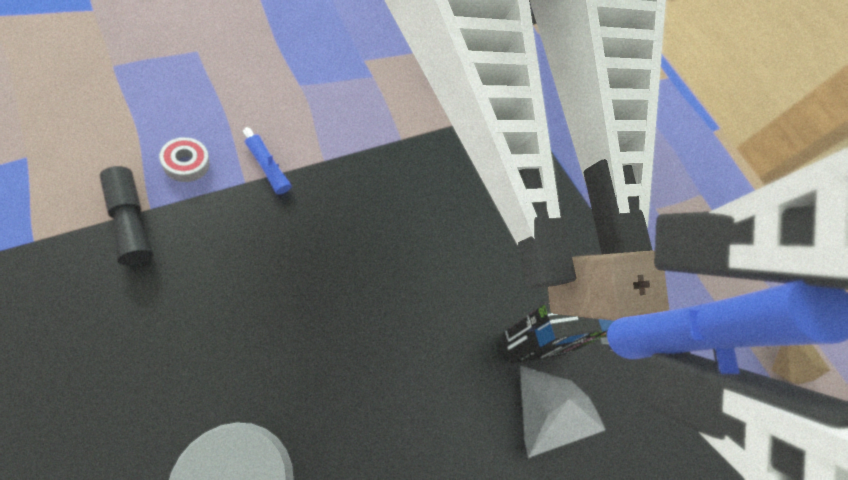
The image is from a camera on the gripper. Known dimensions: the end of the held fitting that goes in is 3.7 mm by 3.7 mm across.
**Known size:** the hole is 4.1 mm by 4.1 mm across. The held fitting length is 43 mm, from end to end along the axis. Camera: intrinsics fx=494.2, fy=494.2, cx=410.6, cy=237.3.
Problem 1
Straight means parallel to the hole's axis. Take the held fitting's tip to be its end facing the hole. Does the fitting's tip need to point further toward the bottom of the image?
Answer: No
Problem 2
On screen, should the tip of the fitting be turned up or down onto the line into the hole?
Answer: up
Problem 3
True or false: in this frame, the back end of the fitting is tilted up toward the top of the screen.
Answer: True
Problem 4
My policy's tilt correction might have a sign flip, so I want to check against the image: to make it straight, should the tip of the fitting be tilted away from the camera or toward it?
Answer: The tip should be tilted toward the camera.
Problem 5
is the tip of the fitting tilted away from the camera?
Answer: yes
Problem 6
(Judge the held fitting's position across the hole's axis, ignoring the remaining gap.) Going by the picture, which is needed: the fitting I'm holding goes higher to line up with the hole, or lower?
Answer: higher
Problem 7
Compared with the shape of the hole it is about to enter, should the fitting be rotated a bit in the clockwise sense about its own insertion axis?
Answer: No
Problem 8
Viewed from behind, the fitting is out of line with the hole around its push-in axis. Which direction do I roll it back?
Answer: Counterclockwise
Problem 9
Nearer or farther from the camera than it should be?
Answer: nearer
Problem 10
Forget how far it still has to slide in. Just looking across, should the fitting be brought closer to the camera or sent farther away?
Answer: farther away
